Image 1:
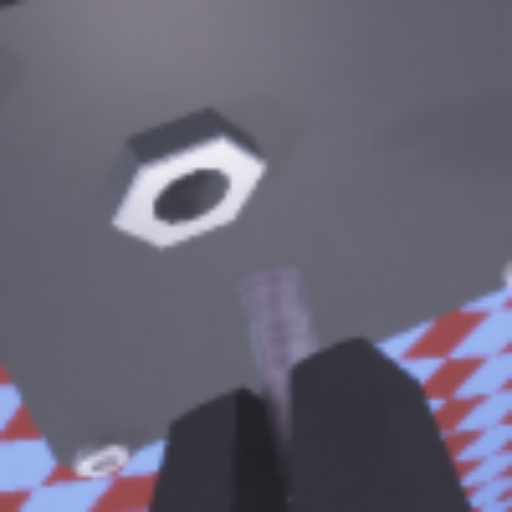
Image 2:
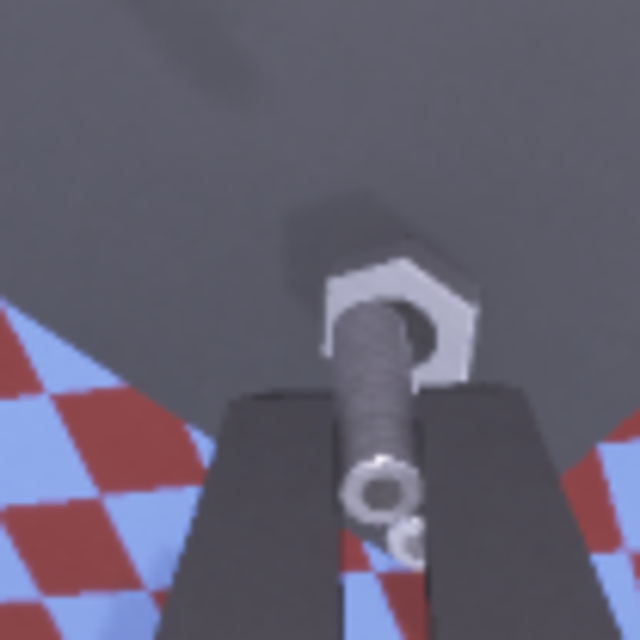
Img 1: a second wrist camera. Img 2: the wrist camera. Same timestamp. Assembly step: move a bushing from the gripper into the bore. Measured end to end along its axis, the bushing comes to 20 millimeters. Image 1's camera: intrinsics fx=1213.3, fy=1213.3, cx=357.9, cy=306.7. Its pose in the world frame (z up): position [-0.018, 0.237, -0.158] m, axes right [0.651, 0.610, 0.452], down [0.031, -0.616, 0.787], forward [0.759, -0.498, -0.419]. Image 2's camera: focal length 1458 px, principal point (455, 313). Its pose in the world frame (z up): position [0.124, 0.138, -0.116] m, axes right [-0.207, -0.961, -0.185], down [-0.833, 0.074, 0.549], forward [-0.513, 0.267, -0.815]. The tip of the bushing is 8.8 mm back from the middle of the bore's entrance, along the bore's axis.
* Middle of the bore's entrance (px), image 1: (191, 196)
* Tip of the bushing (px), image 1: (270, 281)
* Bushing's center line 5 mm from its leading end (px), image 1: (281, 331)
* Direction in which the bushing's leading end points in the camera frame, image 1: [-0.23, -0.92, 0.31]
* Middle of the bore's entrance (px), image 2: (395, 333)
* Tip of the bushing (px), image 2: (369, 332)
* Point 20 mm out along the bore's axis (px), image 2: (339, 477)
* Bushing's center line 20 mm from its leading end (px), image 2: (382, 491)
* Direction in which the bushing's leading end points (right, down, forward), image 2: [-0.10, -0.55, 0.83]
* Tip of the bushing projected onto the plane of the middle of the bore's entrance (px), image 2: (392, 275)
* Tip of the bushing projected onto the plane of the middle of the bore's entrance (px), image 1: (232, 210)
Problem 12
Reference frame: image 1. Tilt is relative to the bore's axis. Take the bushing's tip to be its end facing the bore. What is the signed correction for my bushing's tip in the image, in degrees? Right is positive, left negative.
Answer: -14°
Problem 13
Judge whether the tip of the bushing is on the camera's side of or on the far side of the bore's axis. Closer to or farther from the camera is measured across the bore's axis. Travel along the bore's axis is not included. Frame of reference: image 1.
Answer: Far side
